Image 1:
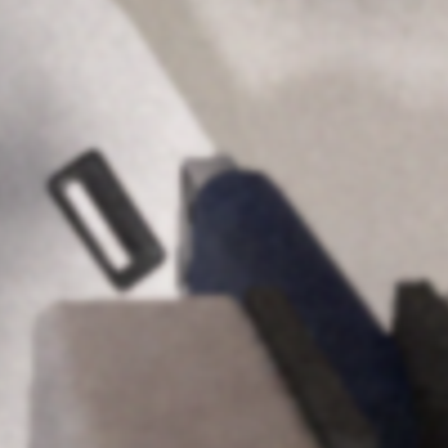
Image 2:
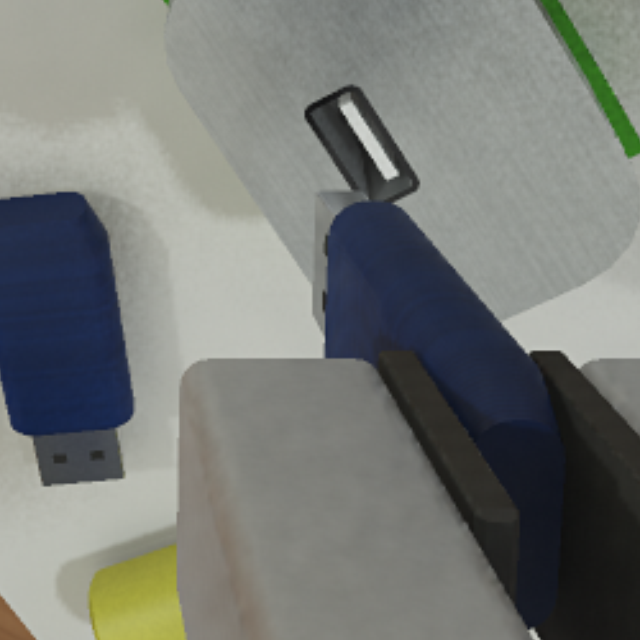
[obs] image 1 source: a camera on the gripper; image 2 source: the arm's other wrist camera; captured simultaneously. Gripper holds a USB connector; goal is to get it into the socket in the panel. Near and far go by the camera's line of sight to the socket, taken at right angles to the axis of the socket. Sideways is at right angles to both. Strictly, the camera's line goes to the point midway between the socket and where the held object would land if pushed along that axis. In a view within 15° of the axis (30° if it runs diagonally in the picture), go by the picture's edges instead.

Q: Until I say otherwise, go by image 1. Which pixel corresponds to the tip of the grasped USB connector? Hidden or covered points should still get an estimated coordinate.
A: [202, 221]

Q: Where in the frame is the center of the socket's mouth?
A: [107, 221]

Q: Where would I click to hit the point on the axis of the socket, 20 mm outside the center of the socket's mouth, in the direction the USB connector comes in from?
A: [174, 251]

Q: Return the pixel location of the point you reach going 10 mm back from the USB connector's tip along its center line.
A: [226, 263]

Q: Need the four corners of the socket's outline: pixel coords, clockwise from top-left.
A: [51, 184], [93, 153], [162, 257], [121, 288]

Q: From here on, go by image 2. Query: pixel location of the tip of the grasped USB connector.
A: [337, 253]

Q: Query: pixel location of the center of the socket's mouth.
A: [362, 148]

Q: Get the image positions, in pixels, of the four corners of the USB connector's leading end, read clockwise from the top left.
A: [315, 190], [364, 190], [359, 315], [311, 315]

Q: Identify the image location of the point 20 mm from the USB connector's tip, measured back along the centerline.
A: [390, 336]

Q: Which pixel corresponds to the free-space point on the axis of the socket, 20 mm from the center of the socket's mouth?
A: [378, 249]

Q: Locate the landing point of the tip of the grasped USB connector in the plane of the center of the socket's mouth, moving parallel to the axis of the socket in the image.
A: [328, 165]

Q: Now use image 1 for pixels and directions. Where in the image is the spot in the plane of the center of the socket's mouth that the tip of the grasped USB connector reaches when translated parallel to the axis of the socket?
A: [140, 198]

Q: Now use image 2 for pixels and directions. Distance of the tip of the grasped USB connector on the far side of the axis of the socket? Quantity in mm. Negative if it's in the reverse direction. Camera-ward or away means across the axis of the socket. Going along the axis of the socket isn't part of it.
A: 1.5

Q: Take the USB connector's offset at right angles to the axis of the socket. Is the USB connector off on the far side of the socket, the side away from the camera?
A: Yes

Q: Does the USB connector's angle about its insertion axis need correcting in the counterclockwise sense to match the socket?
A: Yes.

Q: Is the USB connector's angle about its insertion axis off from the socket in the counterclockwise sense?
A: No.

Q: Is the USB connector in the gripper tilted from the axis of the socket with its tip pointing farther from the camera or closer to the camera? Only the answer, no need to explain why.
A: Farther

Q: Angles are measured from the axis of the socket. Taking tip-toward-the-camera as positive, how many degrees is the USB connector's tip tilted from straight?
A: -11 degrees

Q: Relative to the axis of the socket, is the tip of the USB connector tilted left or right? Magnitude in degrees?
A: Left, 10°

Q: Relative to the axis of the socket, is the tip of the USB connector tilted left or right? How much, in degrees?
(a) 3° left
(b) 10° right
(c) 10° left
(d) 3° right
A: c
